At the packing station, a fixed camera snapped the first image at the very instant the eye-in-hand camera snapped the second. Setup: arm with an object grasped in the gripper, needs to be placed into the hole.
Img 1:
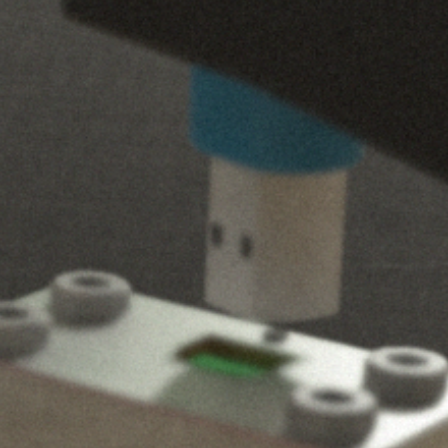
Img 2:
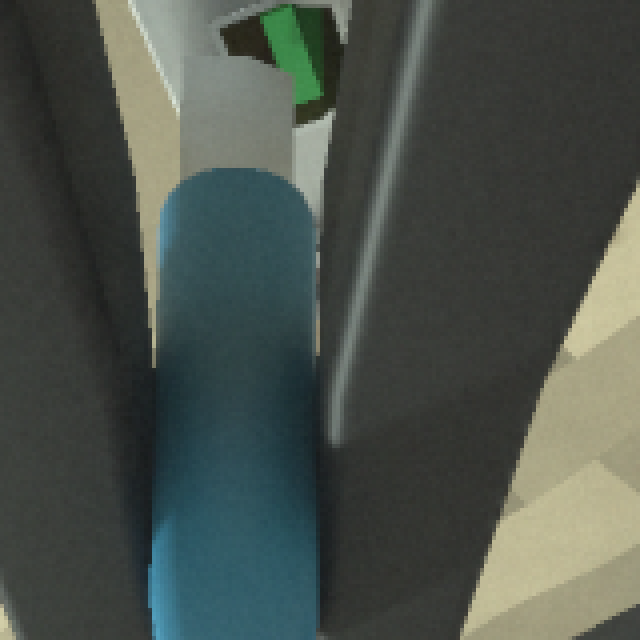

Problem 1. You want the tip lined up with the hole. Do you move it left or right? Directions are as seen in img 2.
Right
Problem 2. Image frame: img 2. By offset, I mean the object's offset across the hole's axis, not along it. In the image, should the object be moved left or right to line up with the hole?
Right
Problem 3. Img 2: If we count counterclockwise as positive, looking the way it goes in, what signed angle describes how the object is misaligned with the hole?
-20°
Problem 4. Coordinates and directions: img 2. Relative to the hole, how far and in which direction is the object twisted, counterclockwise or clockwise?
It's twisted 20° clockwise.
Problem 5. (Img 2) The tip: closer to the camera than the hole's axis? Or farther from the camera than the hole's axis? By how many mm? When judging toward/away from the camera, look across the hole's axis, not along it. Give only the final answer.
Farther, 1 mm
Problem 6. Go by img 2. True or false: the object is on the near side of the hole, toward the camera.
False
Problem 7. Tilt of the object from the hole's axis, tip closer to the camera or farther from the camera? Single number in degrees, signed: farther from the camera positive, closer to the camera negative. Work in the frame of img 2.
0
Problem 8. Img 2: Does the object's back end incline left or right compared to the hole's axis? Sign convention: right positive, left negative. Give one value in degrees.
1
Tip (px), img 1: (266, 307)
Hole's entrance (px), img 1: (230, 357)
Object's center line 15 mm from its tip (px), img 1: (276, 114)
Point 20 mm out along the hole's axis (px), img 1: (246, 98)
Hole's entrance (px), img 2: (292, 67)
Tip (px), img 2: (239, 113)
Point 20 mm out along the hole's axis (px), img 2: (290, 309)
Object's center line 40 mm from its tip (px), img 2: (235, 628)
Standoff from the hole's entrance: 3 mm
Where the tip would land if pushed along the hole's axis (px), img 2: (239, 74)
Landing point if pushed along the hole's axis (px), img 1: (263, 348)
